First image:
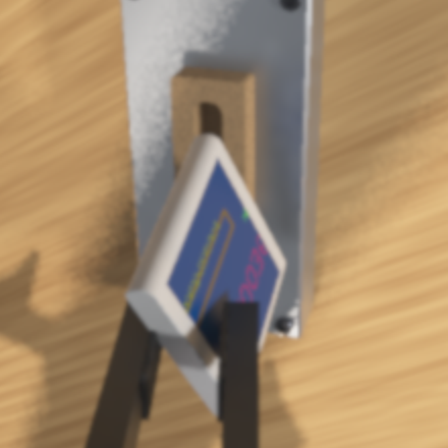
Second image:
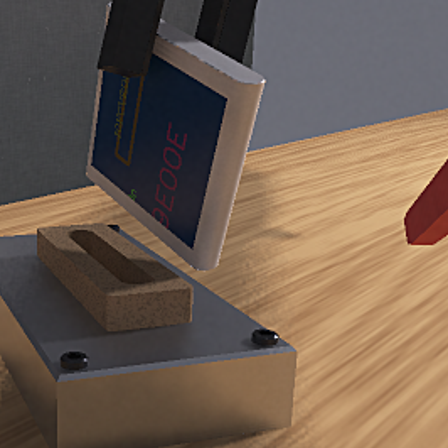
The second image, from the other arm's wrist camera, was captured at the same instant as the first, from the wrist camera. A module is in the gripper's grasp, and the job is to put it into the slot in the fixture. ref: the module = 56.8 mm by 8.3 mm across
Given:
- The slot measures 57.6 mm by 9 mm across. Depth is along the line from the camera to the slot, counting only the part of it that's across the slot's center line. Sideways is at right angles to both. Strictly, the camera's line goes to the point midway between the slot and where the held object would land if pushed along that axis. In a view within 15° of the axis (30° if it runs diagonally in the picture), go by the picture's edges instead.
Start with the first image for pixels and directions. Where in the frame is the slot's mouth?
(209, 190)
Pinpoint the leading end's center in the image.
(242, 205)
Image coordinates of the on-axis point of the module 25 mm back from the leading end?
(218, 274)
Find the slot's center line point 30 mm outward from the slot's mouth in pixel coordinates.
(174, 239)
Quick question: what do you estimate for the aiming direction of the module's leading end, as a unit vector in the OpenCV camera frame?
[0.25, -0.70, 0.67]
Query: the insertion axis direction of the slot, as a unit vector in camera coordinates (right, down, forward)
[0.27, -0.42, 0.87]
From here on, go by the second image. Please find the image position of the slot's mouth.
(105, 253)
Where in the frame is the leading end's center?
(147, 216)
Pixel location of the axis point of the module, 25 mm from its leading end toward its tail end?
(161, 137)
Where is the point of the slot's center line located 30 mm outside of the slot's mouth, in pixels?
(106, 147)
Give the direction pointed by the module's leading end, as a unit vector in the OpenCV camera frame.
[-0.10, 0.80, 0.59]
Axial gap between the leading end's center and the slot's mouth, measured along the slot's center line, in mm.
9.6 mm
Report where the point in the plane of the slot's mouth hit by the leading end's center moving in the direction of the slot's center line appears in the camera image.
(146, 248)
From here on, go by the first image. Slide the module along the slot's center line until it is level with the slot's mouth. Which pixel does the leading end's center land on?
(251, 191)
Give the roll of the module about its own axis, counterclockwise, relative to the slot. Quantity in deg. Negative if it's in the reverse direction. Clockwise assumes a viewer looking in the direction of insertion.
17
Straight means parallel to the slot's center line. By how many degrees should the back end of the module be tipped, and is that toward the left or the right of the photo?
10°, toward the left.
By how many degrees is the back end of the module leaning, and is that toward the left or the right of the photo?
10°, toward the right.
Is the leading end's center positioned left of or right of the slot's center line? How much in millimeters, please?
10.6 mm right
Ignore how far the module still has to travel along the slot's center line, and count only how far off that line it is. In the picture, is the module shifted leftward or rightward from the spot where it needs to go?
It's shifted rightward.
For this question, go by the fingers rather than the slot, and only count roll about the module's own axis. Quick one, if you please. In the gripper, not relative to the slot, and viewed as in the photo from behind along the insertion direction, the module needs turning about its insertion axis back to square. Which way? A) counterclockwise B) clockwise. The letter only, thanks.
B
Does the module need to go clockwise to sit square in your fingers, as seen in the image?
Yes
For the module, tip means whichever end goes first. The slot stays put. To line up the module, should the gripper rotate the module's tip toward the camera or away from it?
Rotate the tip 17° away from the camera.
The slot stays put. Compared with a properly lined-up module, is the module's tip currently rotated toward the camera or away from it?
The tip is rotated 17° toward the camera.
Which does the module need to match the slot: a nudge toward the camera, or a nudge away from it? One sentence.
It needs a nudge away from the camera.
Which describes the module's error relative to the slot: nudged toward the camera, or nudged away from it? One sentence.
It's nudged toward the camera.
